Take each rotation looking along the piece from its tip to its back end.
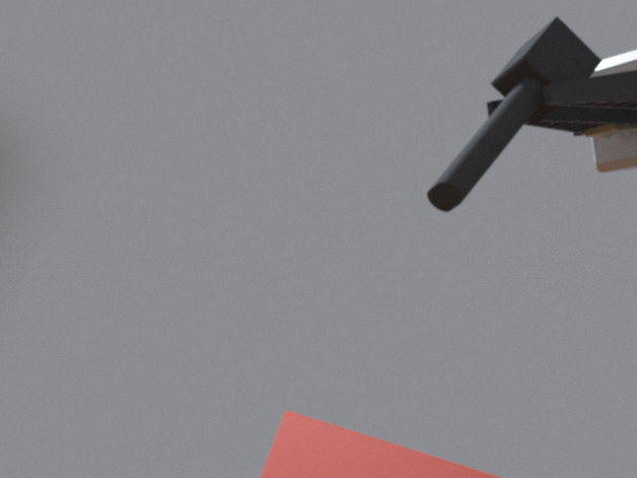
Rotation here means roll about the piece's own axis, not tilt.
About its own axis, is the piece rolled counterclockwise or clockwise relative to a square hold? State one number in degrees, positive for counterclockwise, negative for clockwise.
17
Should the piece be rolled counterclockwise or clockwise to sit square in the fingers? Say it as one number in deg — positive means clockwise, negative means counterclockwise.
17
